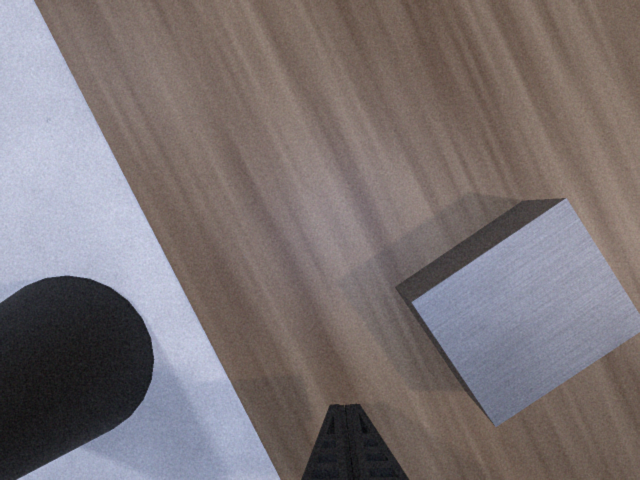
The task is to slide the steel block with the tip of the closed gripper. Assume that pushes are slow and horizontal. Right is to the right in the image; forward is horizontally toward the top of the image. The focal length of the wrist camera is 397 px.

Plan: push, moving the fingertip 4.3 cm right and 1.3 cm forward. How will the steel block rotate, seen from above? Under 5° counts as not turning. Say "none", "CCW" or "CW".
CCW

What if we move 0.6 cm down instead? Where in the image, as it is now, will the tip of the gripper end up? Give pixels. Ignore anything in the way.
[342, 414]

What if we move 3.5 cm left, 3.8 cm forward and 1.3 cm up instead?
[212, 309]

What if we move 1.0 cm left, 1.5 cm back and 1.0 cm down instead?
[309, 454]

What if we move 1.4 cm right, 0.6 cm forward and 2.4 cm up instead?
[415, 456]
